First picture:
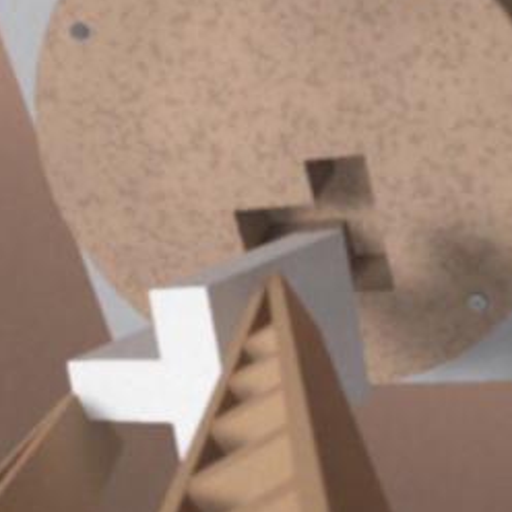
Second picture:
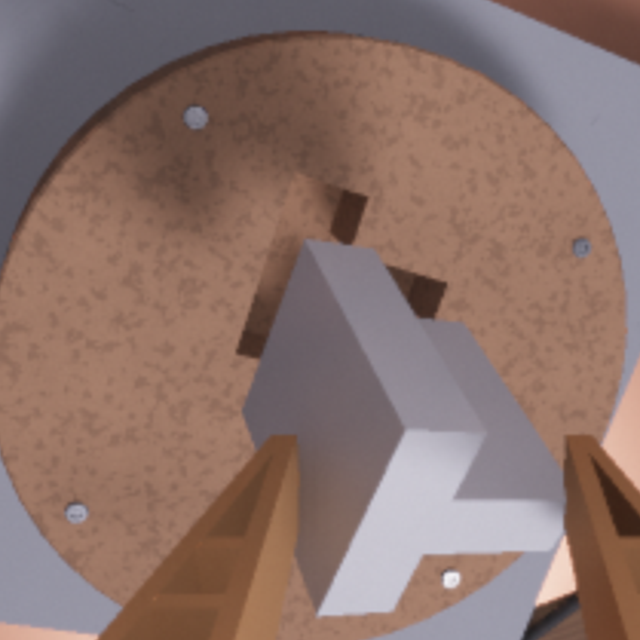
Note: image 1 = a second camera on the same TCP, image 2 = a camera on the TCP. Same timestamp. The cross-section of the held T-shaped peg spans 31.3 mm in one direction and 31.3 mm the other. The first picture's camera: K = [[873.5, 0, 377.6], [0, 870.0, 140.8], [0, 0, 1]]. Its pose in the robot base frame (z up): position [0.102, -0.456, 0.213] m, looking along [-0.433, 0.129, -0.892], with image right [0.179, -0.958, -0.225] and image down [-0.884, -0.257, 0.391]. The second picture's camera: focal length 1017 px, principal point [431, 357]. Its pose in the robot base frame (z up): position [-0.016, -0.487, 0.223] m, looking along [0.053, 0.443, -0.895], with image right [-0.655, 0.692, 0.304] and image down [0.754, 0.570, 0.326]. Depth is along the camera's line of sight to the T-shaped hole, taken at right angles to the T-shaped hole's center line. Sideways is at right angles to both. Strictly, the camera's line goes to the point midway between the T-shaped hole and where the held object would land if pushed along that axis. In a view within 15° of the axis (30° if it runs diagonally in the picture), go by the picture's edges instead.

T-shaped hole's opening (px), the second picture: [353, 290]
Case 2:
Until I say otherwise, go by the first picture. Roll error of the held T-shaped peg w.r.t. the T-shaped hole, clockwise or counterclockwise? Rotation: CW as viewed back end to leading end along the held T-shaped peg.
Counterclockwise
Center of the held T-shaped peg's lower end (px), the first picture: [287, 314]
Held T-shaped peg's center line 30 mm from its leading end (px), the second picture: [441, 475]
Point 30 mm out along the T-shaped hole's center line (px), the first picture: [263, 301]
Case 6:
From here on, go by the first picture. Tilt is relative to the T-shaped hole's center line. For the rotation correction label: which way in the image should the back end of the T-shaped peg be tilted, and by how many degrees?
Right, 20°
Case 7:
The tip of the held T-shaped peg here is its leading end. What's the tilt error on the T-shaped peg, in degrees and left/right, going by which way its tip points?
20° right
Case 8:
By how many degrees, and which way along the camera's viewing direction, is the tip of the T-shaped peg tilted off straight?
5° away from the camera
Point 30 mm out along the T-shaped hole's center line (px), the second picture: [397, 341]
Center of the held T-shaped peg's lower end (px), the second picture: [366, 338]
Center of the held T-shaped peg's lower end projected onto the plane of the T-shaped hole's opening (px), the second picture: [320, 279]
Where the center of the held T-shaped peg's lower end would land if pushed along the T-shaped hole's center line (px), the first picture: [335, 228]
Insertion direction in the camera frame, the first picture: [0.23, -0.39, 0.89]
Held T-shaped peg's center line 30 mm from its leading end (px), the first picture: [184, 369]
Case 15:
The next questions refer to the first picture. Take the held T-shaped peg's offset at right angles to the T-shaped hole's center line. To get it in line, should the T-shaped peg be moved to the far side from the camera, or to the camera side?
To the far side from the camera, 4.1 mm.
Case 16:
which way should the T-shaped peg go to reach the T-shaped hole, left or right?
left
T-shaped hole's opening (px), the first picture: [308, 229]
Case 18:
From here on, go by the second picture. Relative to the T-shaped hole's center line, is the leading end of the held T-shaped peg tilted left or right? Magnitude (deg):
Left, 5°
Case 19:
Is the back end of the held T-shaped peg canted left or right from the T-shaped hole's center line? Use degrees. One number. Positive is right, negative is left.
5
